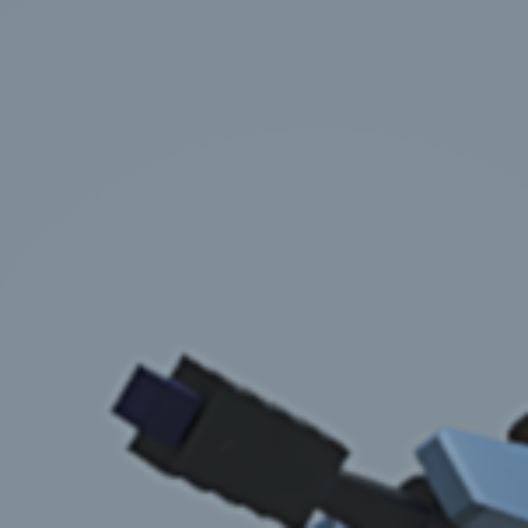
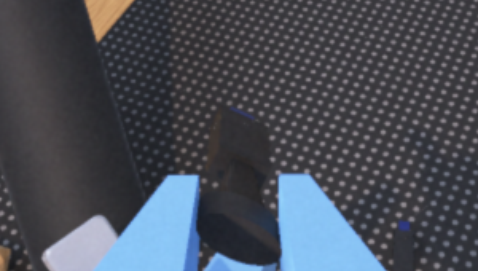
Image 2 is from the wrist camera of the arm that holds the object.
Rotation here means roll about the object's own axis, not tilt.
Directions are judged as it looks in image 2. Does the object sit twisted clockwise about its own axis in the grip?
Yes
